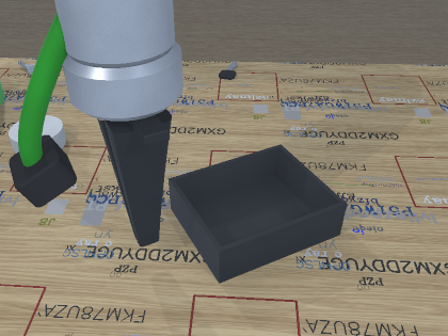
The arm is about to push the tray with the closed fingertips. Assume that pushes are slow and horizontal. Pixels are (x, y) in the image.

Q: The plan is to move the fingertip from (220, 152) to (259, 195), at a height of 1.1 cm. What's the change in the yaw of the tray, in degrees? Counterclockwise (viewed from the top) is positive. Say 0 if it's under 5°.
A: -8
